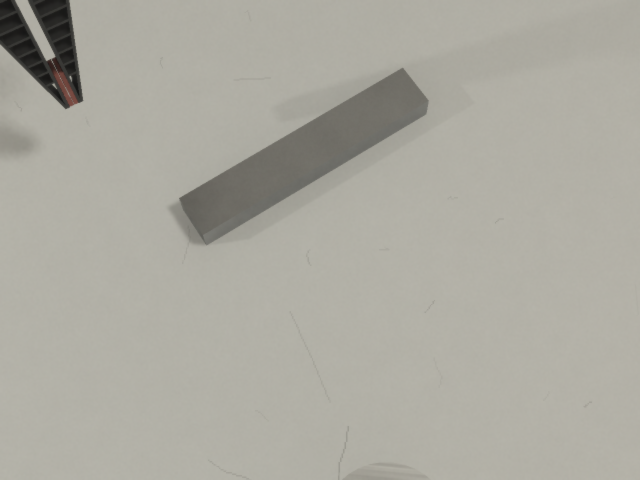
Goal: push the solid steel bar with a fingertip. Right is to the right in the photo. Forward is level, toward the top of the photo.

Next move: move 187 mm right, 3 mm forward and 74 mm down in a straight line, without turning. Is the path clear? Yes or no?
No
